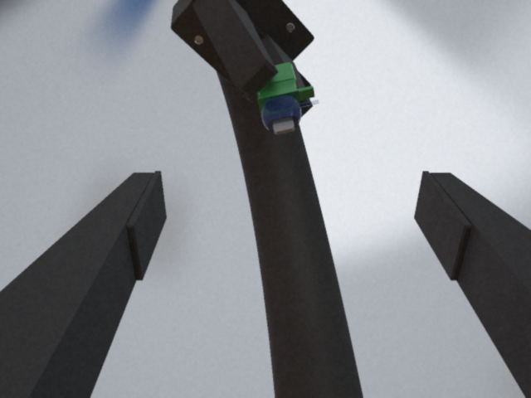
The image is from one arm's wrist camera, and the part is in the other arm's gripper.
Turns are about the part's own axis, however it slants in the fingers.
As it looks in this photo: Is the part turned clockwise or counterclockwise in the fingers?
Clockwise
